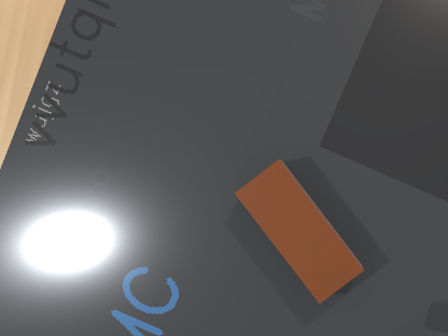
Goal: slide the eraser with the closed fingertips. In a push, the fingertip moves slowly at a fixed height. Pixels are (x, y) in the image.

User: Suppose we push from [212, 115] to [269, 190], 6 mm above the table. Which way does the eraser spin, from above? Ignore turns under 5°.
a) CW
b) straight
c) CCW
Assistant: b
